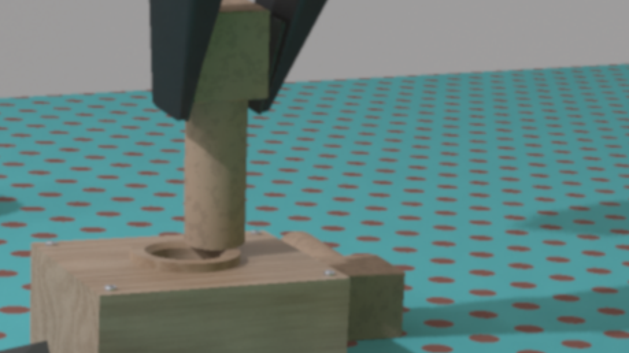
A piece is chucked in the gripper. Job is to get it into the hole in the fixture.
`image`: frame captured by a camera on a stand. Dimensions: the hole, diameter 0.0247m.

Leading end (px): (214, 240)
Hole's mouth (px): (185, 250)
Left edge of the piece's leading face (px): (184, 239)
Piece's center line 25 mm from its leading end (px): (215, 173)
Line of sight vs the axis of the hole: 77°
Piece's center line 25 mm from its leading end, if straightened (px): (217, 172)
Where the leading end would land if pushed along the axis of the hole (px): (214, 243)
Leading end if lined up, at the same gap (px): (186, 246)
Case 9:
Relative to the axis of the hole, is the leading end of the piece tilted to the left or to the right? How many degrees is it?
1° right
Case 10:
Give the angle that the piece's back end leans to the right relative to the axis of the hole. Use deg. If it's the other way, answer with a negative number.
-1
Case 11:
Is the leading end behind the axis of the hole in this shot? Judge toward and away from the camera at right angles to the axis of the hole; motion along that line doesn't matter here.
Yes
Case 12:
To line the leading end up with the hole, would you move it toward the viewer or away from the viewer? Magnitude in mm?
12 mm toward
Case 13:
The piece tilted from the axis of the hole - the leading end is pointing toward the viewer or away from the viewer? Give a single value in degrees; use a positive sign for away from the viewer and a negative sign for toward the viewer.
6
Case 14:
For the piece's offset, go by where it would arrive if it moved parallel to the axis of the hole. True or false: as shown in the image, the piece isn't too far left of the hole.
True
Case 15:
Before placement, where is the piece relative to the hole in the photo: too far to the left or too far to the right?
It's too far to the right.
